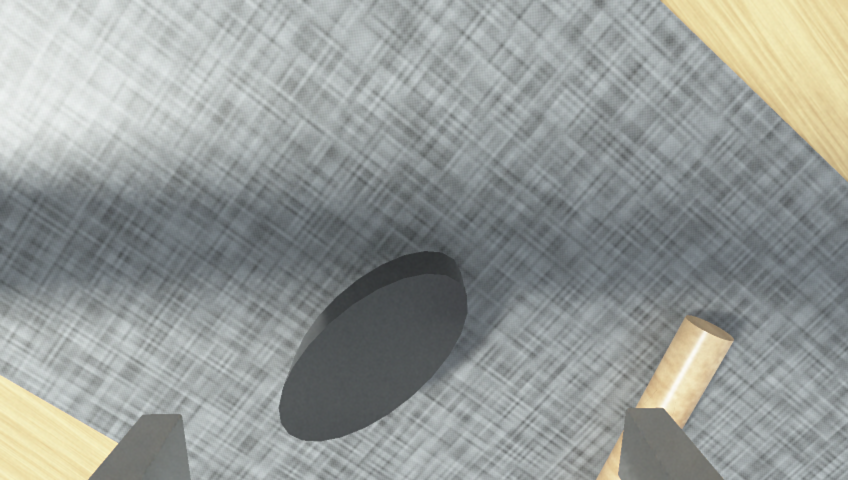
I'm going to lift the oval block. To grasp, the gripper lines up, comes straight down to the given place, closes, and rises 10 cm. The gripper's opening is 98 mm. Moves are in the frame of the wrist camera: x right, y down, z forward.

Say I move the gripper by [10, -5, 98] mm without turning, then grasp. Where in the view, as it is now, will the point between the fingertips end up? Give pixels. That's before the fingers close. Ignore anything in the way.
[440, 344]

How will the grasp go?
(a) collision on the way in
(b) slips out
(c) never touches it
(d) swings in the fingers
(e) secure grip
a

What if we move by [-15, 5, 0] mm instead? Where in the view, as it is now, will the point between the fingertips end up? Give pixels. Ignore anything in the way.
[340, 468]

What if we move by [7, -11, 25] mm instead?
[434, 373]
